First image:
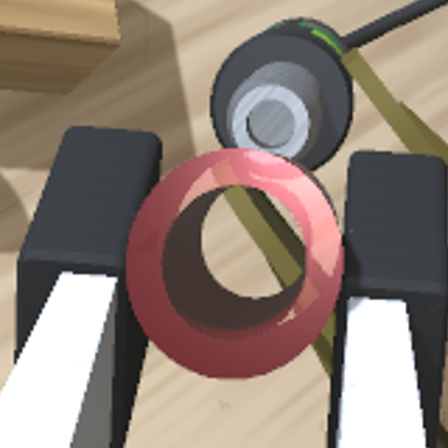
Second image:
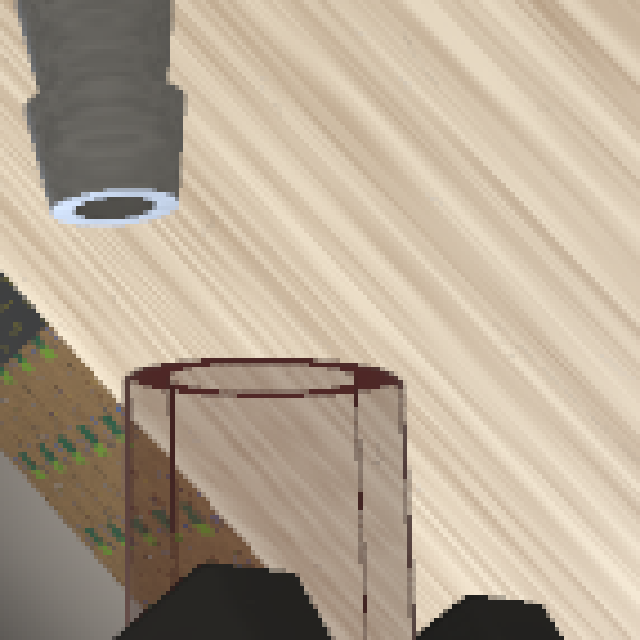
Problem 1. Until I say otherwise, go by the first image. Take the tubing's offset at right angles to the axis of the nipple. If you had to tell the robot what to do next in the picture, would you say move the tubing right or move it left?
I'd say move it right.

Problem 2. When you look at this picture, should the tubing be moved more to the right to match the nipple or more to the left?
right

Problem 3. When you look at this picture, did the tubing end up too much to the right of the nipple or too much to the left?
left

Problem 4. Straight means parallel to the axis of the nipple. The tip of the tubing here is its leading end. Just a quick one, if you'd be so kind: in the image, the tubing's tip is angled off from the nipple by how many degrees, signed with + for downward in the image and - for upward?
+6°

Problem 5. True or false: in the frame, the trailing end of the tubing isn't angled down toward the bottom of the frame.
True

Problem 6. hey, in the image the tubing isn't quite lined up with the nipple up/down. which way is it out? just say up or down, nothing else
down

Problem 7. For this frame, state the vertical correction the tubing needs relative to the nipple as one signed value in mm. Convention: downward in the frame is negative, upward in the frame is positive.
+9 mm

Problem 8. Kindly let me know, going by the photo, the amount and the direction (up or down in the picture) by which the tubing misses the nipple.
Down, 9 mm
